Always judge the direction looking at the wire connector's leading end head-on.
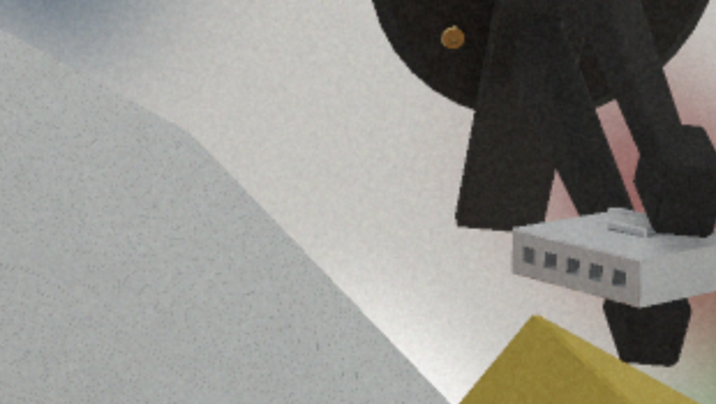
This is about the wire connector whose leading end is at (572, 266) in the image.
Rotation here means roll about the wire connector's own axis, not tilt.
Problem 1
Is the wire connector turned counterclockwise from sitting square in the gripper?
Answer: yes
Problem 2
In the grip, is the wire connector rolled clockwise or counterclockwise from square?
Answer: counterclockwise
